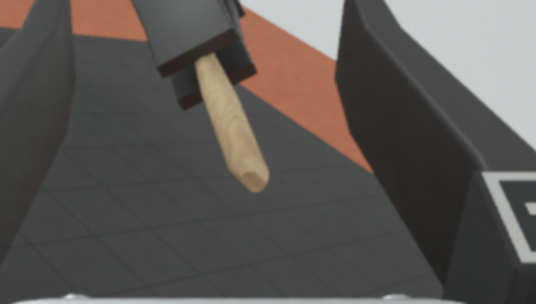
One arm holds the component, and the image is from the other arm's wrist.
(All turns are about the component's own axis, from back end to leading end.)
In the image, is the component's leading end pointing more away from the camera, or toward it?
toward
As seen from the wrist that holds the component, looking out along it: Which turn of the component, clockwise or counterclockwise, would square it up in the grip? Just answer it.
counterclockwise
